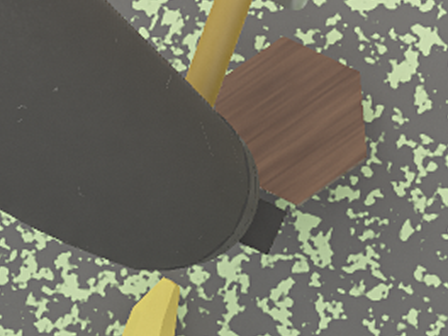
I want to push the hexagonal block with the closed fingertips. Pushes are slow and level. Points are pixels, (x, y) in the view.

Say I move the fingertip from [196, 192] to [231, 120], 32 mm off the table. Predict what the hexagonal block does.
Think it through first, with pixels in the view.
In the view, it goes mostly up.
The center of mass is at [291, 123].
The push's line passes left of the center of mass.
Pushing up, left of the center of mass, turns it clockwise.
Answer: It slides, and turns clockwise by about 25° (seen from above).
